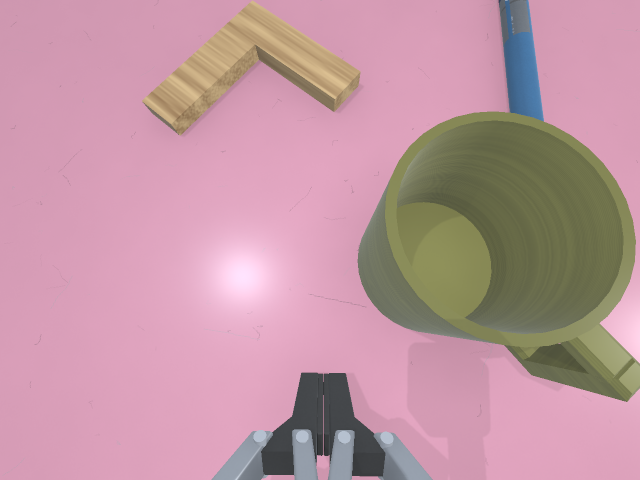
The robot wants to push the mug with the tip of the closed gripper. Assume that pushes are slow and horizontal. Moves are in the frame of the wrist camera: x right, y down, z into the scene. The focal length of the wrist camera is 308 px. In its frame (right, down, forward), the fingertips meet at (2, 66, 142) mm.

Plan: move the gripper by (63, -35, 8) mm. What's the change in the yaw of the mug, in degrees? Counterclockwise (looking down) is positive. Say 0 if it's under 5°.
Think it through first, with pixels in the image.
The push goes from (323, 383) to (451, 304).
In the image, it goes mostly right.
The center of mass is at (459, 260). Projected to the push's height, it's at (442, 267).
The push's line passes below the center of mass.
Pushing right, below the center of mass, turns it counterclockwise.
Answer: 28

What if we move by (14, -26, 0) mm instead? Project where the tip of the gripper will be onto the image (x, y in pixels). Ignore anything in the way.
(352, 327)
